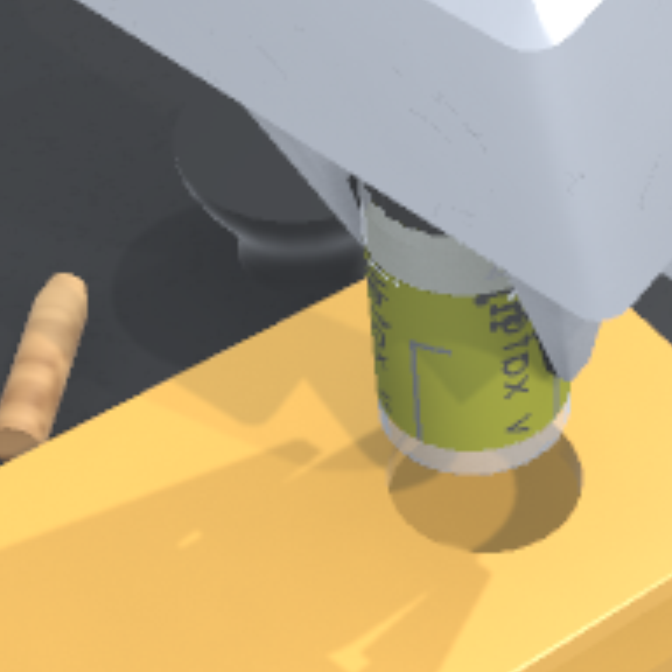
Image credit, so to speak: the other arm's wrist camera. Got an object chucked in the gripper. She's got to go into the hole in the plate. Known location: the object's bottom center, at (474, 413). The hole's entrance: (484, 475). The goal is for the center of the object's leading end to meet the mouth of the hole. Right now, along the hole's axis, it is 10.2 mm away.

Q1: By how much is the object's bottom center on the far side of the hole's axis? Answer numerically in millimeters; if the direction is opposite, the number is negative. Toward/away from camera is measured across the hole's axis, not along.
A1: 3.8
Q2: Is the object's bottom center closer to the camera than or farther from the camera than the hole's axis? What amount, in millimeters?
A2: 3.8 mm farther
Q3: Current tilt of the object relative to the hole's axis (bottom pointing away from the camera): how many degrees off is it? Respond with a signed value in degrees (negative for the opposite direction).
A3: -3
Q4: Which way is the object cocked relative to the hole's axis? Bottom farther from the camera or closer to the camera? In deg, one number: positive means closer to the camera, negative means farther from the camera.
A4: 3
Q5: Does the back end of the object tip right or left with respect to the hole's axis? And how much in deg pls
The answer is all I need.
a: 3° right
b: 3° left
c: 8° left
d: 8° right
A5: b
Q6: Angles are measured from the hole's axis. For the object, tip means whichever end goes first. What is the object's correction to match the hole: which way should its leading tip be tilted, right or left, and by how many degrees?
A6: Left, 3 degrees
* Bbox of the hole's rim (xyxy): [386, 402, 582, 553]
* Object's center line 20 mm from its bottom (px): (470, 316)
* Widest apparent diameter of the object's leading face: 164 px
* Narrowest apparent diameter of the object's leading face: 118 px
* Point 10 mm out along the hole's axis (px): (486, 433)
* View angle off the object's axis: 44°
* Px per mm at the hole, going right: 6.5
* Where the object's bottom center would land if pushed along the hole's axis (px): (473, 456)
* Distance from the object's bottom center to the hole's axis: 4.2 mm
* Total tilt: 4°
